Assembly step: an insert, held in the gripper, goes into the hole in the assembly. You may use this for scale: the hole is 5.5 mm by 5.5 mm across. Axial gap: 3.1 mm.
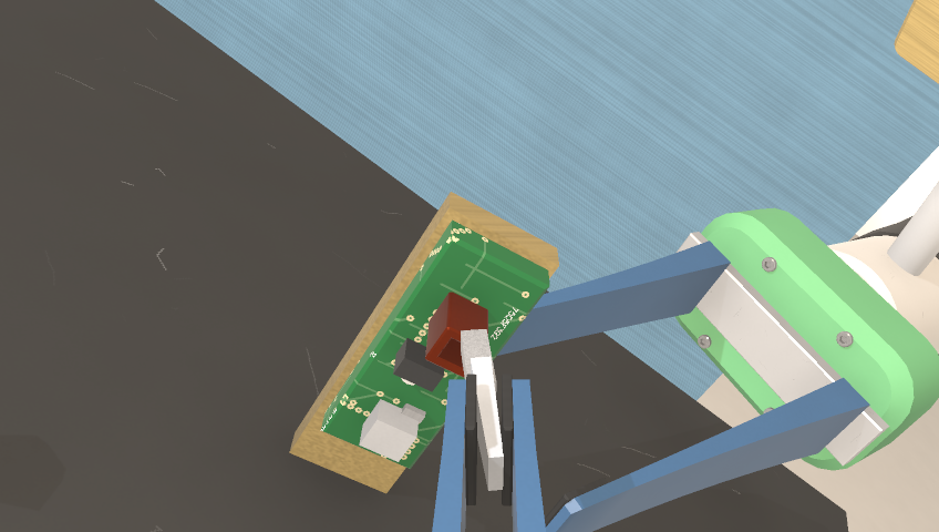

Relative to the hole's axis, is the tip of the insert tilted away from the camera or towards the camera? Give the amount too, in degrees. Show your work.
Tip at x=473, y=339
30 mm back along its center line: x=492, y=454
If it were straight, that would be at x=470, y=446
The difference has a component of 8.8 px away from the camera
At about 4.39 px/mm, that's 8.8 / 4.39 = 2.0 mm
Its rear end leans asin(2.0 / 30) = 4° that way, so its tip points towards the camera
So: Towards, 4 deg

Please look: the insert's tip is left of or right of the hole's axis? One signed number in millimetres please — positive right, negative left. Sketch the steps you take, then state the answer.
Tip at x=473, y=339, hole at x=456, y=353
Gap along the axis ≈ 3.1 mm
Pushed straight in, it lands at x=473, y=329
Its miss has a component of 16.1 px right
Scale that way ≈ 4.94 px/mm
Offset = 16.1 / 4.94 = 3.3 mm
So: 3.3

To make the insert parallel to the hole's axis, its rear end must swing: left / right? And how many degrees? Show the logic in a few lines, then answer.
Tip at x=473, y=339
30 mm back along its center line: x=492, y=454
If it were straight, that would be at x=470, y=446
The difference has a component of 22.6 px right
At about 5.93 px/mm, that's 22.6 / 5.93 = 3.8 mm
Its rear end leans asin(3.8 / 30) = 7° that way, so its tip points left
So: Left, 7 deg

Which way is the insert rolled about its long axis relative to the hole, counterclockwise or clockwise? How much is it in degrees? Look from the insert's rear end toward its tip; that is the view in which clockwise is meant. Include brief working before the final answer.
Across its tip, its midline runs from x=460, y=340 to x=486, y=338
Matched to the hole, that would run from x=462, y=335 to x=484, y=343
So it's rolled about 31° counterclockwise
So: Counterclockwise, 31 deg

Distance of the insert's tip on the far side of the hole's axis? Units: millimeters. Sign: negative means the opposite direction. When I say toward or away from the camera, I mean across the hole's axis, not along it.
-6.1

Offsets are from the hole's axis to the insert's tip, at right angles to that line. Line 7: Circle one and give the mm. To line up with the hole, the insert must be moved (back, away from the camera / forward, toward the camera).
Back, away from the camera, 6.1 mm

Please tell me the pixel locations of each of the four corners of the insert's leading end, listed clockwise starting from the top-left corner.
x=460, y=330, x=486, y=328, x=486, y=348, x=460, y=350

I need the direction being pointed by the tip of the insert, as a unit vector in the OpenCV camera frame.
[-0.11, -0.58, 0.81]

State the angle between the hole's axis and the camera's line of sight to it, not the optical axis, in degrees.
38 deg
